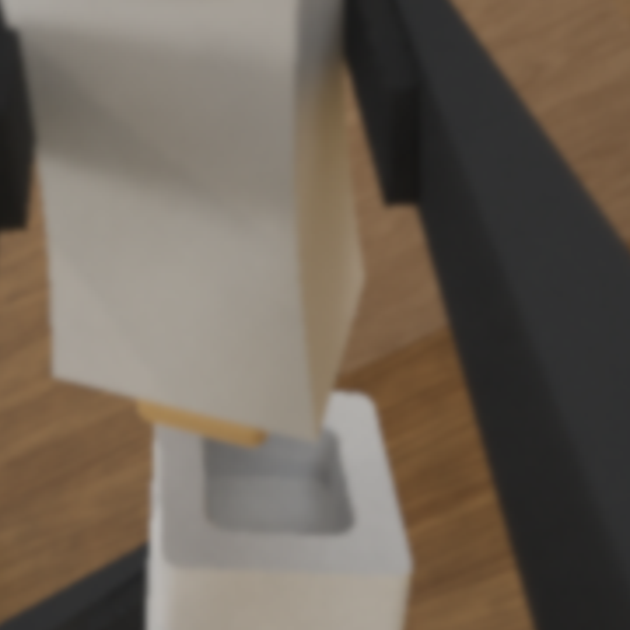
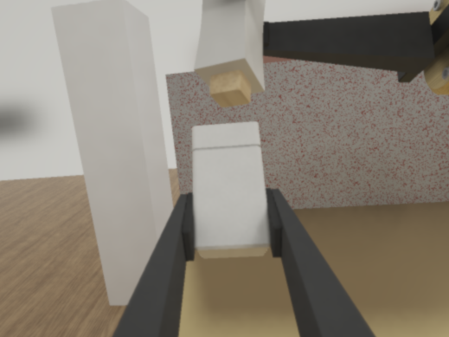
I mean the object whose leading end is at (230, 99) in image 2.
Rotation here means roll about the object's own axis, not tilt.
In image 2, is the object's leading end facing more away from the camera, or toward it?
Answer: toward
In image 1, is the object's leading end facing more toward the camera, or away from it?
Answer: away
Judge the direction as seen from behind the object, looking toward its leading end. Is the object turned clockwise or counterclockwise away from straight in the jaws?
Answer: clockwise
